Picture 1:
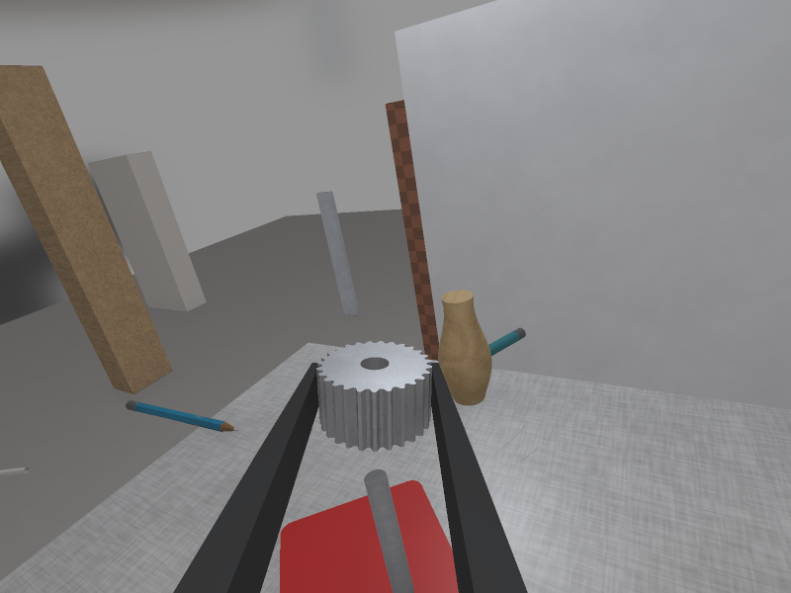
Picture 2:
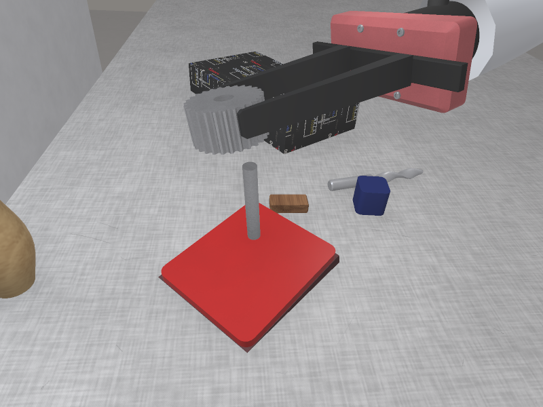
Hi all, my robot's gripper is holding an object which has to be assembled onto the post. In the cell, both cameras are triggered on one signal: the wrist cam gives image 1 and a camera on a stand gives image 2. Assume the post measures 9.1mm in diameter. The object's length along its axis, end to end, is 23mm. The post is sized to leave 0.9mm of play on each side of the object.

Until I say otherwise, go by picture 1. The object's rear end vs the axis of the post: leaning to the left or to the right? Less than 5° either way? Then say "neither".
right

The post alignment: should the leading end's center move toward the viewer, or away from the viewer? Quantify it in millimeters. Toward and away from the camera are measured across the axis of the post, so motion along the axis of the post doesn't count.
toward, 7.5 mm

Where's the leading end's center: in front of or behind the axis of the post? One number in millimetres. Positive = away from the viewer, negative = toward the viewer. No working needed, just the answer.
7.5
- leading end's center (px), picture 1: (375, 416)
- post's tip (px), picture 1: (375, 477)
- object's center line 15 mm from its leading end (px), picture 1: (375, 382)
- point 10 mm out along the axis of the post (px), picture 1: (370, 456)
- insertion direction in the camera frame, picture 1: [0.19, 0.94, 0.28]
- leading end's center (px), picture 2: (231, 137)
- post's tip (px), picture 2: (249, 166)
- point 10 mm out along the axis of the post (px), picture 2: (248, 152)
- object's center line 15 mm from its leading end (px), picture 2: (226, 112)
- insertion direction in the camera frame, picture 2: [0.01, 0.74, 0.67]
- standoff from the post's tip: 21.3 mm
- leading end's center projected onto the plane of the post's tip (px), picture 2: (234, 167)
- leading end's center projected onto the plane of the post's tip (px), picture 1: (386, 461)

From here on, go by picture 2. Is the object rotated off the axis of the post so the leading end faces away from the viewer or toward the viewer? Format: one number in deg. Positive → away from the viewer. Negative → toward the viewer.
-10

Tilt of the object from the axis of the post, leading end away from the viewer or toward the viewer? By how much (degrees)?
toward, 10°

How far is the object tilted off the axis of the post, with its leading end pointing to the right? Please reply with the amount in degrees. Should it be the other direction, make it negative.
5
